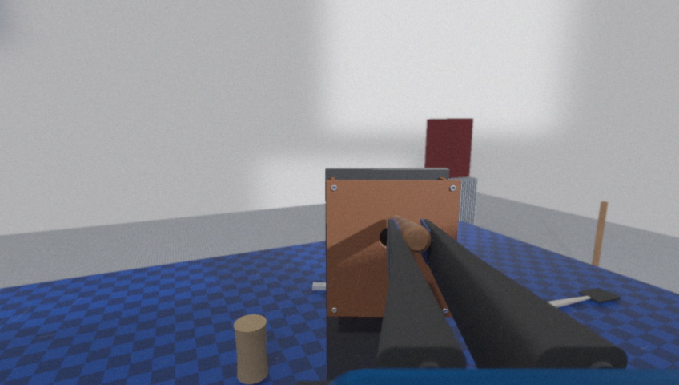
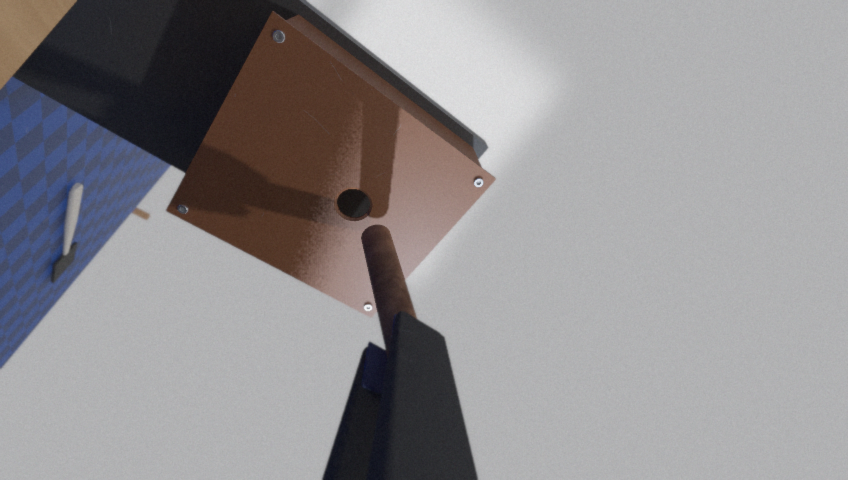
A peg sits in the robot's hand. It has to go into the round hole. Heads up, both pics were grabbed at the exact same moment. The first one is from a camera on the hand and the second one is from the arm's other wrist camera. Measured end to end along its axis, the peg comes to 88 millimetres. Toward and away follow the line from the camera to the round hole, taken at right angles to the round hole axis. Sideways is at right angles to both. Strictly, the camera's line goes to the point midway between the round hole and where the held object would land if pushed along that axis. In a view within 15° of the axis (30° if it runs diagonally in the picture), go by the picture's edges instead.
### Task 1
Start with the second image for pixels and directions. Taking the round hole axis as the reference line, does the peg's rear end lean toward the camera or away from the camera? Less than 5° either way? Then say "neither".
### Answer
neither

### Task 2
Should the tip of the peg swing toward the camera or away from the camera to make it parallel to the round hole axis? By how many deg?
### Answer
4° away

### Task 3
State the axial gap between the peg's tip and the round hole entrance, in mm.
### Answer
9

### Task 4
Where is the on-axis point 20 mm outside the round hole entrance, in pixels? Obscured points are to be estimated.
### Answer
(349, 227)

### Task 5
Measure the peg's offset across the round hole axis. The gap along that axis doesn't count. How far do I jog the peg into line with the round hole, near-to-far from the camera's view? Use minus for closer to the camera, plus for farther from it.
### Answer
-8 mm

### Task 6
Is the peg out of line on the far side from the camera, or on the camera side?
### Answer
On the far side from the camera, 8 mm.

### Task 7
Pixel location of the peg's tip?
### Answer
(375, 234)

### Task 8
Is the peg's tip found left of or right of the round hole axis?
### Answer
right

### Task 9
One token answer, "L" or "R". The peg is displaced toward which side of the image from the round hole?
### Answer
R

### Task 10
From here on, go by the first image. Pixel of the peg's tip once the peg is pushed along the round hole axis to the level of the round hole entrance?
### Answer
(393, 220)

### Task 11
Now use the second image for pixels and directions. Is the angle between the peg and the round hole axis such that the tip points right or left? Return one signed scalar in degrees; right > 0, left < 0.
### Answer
-11

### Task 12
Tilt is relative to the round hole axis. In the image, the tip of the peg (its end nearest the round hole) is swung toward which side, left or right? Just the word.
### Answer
left

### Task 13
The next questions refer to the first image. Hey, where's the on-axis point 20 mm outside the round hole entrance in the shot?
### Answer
(393, 247)

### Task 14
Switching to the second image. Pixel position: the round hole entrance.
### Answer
(353, 204)

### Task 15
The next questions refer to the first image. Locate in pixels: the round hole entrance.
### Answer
(389, 238)

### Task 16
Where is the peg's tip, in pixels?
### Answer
(395, 223)

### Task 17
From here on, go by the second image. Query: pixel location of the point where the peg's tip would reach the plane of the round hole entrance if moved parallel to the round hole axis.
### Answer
(376, 223)

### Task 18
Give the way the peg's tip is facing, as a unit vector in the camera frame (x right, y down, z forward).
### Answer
[-0.24, -0.58, 0.78]

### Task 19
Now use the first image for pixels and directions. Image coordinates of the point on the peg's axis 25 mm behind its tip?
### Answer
(399, 227)

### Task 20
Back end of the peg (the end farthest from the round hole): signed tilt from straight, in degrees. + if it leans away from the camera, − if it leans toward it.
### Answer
-11°
